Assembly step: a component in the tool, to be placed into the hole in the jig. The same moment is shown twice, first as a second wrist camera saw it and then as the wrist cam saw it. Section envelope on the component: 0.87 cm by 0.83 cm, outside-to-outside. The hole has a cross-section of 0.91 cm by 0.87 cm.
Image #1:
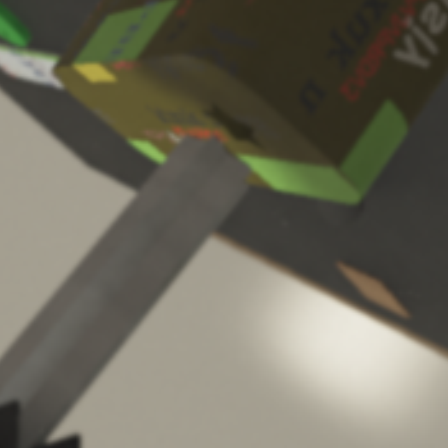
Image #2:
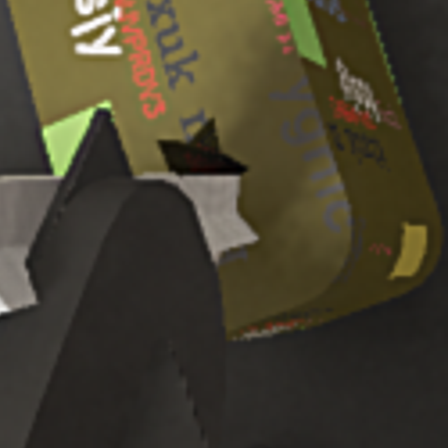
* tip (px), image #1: [224, 155]
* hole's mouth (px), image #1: [233, 126]
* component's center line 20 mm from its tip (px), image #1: [102, 305]
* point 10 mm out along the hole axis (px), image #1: [180, 201]
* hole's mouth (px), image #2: [197, 170]
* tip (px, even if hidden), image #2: [208, 220]
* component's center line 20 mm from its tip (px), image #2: [144, 231]
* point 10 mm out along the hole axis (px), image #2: [151, 162]
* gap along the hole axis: 4 mm
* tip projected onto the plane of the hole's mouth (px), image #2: [226, 222]
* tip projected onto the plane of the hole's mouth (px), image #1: [248, 122]
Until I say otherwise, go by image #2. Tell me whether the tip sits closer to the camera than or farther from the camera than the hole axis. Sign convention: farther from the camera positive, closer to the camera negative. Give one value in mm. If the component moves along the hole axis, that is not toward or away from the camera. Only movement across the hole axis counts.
-3
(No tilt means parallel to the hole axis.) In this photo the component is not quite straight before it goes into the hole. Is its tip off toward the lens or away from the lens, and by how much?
Away from the lens, 9°
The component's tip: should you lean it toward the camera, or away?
toward
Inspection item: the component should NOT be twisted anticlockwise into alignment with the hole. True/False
False
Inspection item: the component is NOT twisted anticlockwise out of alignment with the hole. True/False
True
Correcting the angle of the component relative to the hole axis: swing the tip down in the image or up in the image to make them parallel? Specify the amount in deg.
3° down
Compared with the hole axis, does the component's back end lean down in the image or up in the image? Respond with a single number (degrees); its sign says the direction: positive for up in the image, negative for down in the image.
-3
